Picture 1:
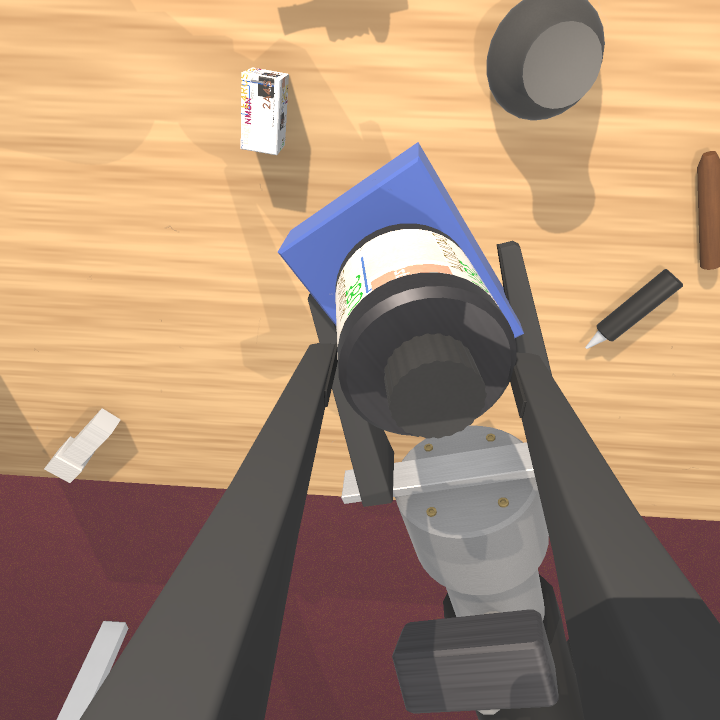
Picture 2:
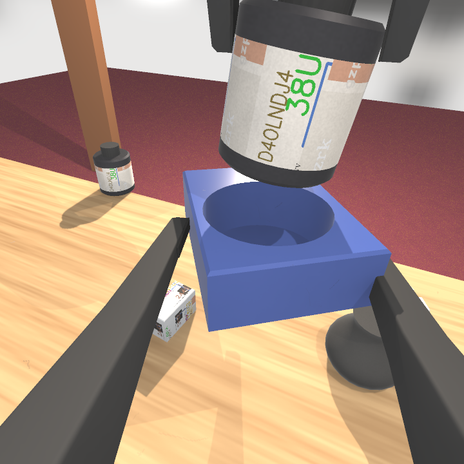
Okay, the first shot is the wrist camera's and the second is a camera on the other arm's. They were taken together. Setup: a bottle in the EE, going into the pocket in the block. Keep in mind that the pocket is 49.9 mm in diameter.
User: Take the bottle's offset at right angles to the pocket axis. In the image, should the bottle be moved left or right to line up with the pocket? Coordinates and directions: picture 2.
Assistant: Left
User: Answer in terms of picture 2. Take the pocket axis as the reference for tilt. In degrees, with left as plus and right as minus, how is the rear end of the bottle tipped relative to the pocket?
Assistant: -8°
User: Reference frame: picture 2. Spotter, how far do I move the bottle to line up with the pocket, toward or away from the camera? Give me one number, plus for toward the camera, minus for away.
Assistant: +14.1 mm
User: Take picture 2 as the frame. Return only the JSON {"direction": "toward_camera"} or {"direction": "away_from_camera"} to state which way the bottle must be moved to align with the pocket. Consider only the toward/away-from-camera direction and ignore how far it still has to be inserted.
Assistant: {"direction": "toward_camera"}
